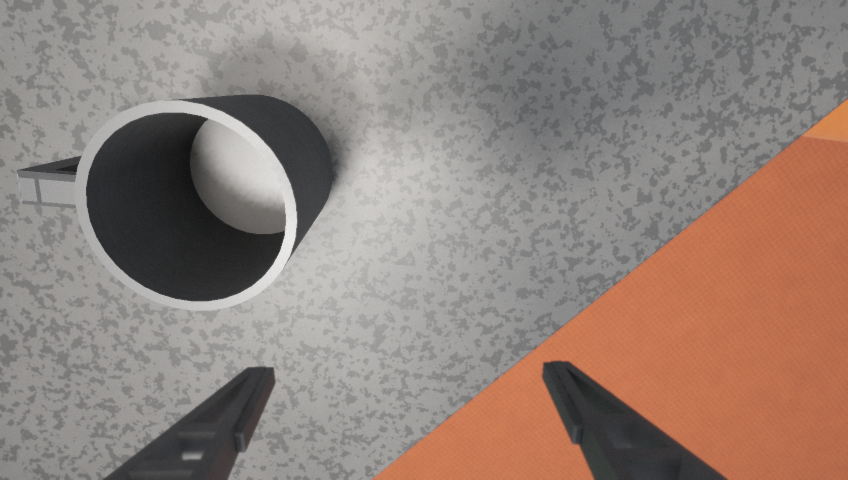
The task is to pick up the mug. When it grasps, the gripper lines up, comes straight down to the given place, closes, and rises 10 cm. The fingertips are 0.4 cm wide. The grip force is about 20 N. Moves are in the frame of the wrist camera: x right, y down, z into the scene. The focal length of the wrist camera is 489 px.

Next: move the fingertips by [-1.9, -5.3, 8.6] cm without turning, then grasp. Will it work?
Yes

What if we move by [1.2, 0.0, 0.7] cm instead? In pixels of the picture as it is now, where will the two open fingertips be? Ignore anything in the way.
[332, 366] and [582, 361]

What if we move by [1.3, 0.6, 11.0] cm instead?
[376, 320] and [511, 318]
